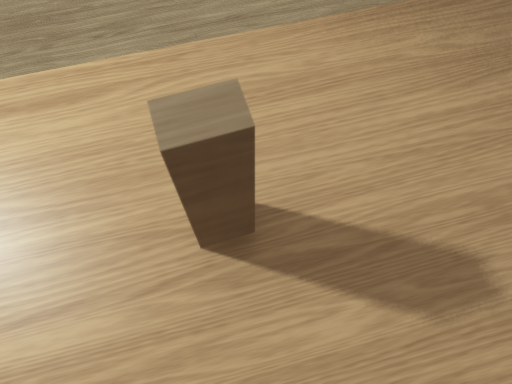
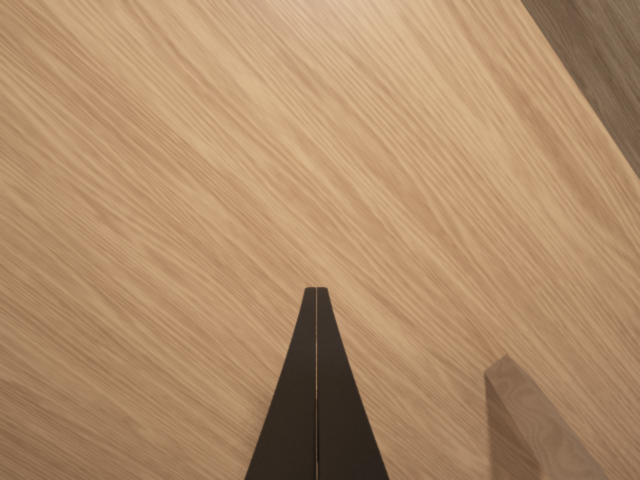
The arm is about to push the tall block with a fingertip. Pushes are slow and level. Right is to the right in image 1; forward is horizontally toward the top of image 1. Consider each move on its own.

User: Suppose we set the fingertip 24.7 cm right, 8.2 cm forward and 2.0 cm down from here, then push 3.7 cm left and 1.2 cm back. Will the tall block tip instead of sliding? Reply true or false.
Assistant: true

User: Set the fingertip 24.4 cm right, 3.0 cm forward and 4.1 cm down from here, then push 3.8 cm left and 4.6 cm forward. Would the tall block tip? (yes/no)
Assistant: yes

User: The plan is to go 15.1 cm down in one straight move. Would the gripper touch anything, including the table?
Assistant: Yes

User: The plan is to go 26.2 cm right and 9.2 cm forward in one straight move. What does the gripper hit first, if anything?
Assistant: Nothing
